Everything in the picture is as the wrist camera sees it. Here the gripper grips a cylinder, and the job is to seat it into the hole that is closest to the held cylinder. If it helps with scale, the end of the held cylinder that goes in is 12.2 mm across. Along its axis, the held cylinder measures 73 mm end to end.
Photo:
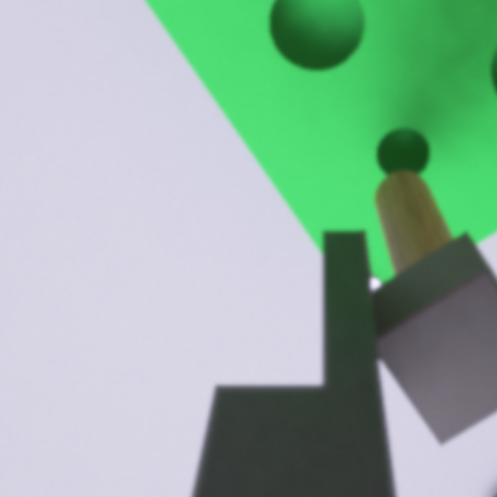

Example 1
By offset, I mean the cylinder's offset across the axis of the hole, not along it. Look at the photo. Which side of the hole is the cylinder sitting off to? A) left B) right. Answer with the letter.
A
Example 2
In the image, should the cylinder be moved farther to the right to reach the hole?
Yes
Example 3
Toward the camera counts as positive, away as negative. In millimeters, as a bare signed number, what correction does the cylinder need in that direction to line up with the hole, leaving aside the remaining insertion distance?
2.7
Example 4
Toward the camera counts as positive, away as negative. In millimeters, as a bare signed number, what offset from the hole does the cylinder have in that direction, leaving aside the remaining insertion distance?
-2.7
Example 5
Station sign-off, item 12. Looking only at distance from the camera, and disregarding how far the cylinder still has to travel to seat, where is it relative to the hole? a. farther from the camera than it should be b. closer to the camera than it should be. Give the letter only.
a
